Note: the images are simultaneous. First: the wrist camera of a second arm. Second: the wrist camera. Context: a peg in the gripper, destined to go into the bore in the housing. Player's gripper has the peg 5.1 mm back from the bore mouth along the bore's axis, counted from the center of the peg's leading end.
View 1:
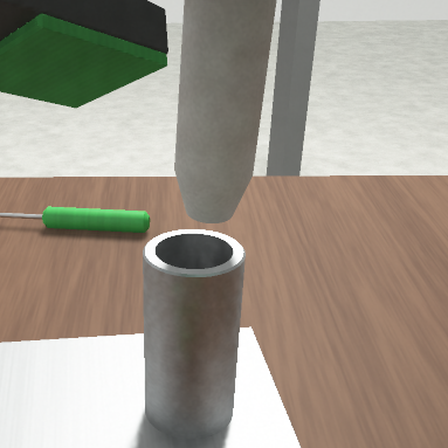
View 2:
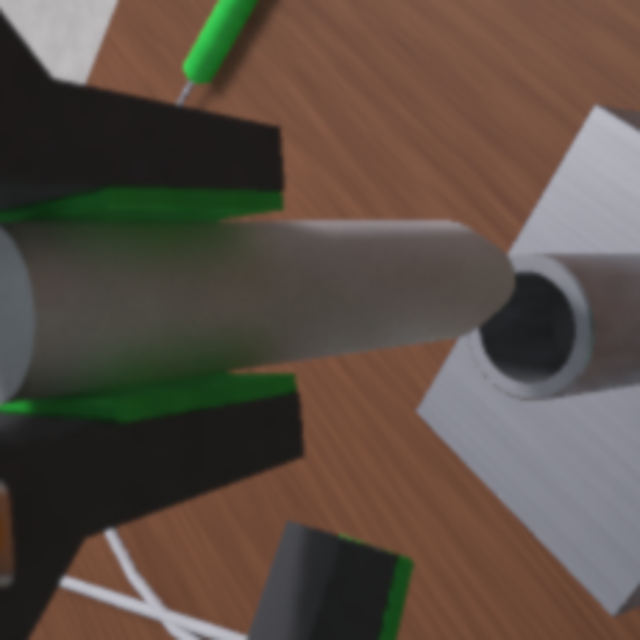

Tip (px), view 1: (209, 211)
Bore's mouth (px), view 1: (193, 250)
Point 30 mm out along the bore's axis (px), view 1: (198, 90)
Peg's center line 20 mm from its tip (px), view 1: (219, 111)
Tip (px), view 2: (483, 277)
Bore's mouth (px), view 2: (525, 327)
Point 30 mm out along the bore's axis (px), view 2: (368, 339)
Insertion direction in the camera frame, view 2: [0.79, -0.01, 0.62]
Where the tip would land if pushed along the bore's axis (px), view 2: (507, 277)
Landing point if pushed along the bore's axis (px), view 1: (208, 235)

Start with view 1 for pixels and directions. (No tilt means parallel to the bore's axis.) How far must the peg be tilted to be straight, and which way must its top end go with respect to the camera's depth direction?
5 degrees, top end away from the camera

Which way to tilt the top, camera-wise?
Away from the camera.

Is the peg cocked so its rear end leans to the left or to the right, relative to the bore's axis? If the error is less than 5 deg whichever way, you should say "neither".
neither

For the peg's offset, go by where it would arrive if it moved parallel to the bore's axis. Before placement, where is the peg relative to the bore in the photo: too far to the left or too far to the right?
It's too far to the right.

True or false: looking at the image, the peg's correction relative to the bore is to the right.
False

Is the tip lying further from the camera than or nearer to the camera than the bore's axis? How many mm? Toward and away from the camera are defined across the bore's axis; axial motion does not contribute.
6.7 mm further

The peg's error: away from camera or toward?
Away from the camera.

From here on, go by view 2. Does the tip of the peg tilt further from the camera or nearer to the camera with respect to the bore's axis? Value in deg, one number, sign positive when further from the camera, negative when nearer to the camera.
5

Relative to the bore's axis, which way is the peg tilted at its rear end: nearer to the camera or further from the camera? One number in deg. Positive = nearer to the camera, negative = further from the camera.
5
